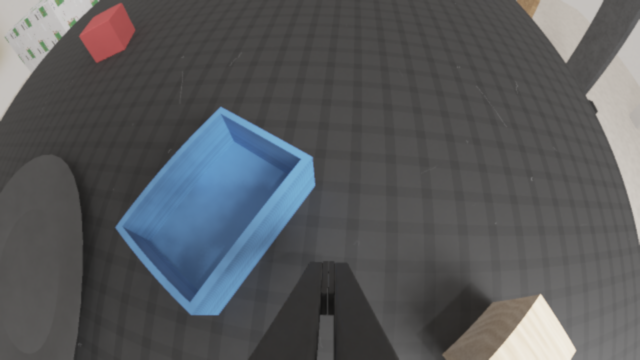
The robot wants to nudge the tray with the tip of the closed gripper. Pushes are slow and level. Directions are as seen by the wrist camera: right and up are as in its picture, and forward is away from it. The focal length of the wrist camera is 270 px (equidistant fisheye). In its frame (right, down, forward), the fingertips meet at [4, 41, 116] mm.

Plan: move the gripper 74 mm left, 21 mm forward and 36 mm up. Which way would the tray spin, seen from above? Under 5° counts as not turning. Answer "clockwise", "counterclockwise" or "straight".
straight

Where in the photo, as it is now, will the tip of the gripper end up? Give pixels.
[192, 188]

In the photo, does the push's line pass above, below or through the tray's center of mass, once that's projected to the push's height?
Through it

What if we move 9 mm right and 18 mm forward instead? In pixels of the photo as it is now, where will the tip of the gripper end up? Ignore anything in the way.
[344, 259]

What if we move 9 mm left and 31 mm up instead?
[307, 202]

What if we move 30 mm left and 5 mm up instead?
[263, 260]

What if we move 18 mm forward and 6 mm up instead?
[327, 248]

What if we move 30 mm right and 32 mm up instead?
[395, 199]

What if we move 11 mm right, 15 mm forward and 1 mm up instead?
[348, 258]
